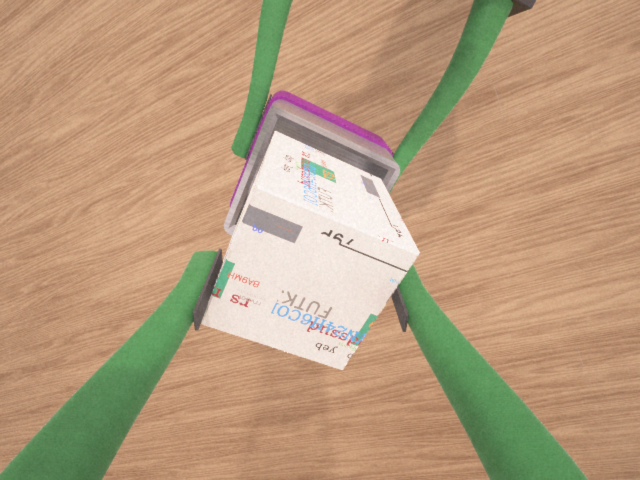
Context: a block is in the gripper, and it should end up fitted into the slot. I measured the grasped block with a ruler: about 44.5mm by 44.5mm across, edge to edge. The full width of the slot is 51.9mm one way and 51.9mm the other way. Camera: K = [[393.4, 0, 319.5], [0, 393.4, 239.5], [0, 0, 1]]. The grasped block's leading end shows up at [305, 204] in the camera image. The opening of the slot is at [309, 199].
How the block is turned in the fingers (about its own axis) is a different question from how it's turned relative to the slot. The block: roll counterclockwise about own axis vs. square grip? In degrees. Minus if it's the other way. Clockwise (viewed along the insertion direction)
-23

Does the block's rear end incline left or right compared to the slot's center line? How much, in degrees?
0°

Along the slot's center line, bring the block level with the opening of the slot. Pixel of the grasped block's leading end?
[305, 191]

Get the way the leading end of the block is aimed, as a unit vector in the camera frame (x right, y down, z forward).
[-0.03, -0.46, 0.89]

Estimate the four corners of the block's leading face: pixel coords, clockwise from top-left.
[276, 132], [378, 179], [330, 265], [236, 229]

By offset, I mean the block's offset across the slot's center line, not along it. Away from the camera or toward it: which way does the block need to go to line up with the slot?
away

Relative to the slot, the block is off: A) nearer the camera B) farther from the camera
A

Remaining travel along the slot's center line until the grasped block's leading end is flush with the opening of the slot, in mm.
15.2 mm

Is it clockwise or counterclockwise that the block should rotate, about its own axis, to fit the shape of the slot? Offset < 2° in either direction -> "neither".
neither

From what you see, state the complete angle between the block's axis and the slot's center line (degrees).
0°
